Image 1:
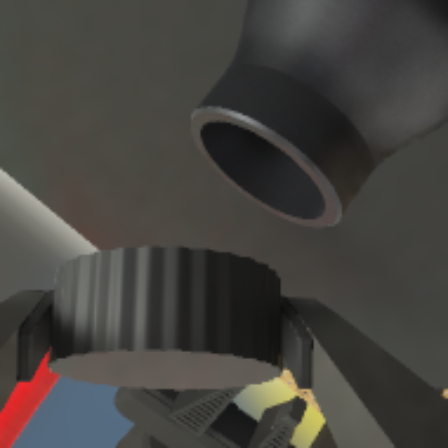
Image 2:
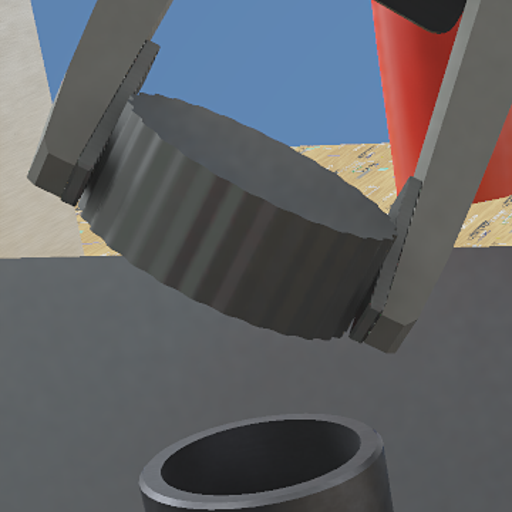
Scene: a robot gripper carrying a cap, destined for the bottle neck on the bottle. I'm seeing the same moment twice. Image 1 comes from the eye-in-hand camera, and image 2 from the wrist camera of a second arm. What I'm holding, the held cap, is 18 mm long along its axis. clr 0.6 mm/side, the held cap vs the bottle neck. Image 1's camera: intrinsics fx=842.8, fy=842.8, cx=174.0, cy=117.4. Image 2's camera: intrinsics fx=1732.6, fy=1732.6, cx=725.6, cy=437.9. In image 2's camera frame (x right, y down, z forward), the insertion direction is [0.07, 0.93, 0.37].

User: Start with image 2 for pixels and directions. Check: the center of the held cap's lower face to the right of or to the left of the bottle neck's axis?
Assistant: left
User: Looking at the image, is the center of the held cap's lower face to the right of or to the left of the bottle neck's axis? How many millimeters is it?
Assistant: left, 1.6 mm
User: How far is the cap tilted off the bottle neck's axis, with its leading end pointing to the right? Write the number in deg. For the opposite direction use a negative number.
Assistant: -34
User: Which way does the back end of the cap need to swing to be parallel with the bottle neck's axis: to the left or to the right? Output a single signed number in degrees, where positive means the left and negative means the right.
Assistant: +34
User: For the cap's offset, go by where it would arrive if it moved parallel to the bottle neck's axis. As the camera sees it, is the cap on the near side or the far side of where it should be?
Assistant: the far side
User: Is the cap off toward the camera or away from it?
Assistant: away
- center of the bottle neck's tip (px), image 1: (261, 171)
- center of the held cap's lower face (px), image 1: (167, 279)
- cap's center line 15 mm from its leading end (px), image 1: (165, 356)
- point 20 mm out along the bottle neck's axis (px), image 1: (207, 244)
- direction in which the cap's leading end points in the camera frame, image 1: [0.02, -0.90, 0.44]
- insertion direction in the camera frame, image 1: [0.59, -0.73, 0.36]
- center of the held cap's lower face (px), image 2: (216, 265)
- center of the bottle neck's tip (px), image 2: (261, 455)
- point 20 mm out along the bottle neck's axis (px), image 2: (240, 338)
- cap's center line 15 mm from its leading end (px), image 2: (259, 182)
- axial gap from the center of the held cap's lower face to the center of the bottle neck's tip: 31.3 mm
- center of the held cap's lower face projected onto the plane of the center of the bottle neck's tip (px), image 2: (250, 451)
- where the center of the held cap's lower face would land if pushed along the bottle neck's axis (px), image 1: (254, 161)
